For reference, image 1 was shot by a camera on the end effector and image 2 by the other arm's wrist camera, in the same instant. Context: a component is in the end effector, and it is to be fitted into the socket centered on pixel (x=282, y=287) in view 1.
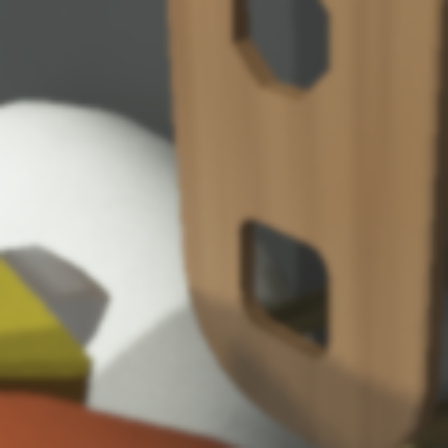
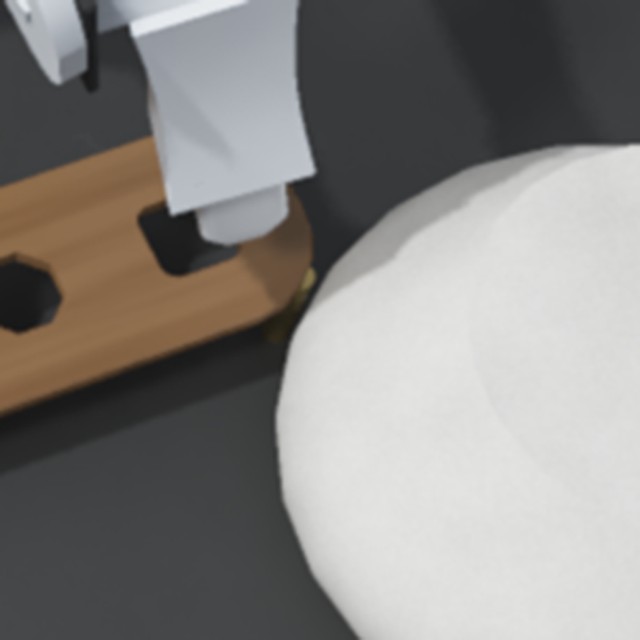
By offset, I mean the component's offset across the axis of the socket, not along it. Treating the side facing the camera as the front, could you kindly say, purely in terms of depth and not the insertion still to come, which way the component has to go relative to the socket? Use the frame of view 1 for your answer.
Toward the front
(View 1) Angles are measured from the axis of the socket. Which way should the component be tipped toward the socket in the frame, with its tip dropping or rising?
rising
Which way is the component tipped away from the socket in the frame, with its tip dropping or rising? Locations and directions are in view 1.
dropping
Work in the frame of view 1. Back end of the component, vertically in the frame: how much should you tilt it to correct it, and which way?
8°, down
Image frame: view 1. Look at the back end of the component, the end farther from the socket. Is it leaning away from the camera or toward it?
Toward it
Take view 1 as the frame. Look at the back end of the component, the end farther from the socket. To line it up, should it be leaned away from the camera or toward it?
Away
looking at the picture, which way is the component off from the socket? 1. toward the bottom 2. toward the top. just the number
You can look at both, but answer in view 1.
2
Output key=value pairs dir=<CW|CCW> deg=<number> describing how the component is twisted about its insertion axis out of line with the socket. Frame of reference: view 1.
dir=CW deg=15
